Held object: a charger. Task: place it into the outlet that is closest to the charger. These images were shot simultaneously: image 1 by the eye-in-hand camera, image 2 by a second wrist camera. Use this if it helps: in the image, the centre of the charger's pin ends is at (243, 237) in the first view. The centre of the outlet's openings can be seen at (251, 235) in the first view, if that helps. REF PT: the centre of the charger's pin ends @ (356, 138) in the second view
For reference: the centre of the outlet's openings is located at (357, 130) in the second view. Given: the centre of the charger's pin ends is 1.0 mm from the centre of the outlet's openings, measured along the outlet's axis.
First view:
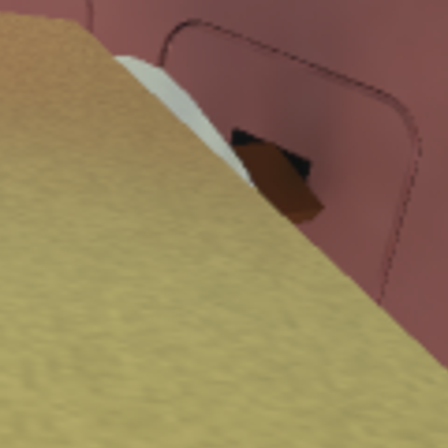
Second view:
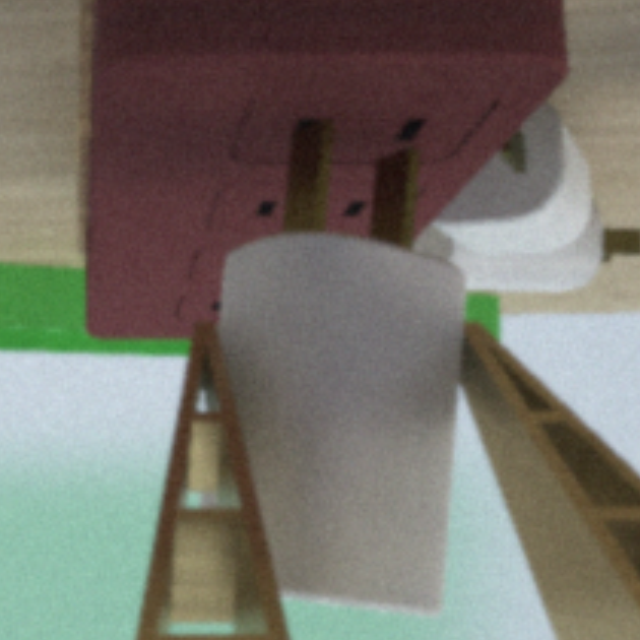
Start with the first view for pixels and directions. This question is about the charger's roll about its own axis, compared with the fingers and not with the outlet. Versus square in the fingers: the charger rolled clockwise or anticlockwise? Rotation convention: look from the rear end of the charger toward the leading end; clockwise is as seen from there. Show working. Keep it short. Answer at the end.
Across its leading end, its midline runs from (219, 206) to (268, 270)
Square in the fingers, that would run from (210, 221) to (276, 255)
So it's rolled about 26° clockwise
Answer: Clockwise
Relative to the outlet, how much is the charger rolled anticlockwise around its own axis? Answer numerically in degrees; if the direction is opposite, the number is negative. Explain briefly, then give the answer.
Across its leading end, its midline runs from (219, 206) to (268, 270)
Matched to the outlet, that would run from (210, 221) to (276, 254)
So it's rolled about 26° clockwise
Answer: -26
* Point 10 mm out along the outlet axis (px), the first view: (166, 268)
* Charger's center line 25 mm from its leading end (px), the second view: (338, 342)
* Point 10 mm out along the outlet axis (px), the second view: (360, 210)
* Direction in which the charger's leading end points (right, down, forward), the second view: [0.12, -0.98, 0.17]
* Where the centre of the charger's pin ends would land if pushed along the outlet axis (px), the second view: (356, 130)
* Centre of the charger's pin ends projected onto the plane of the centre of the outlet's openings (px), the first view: (251, 234)
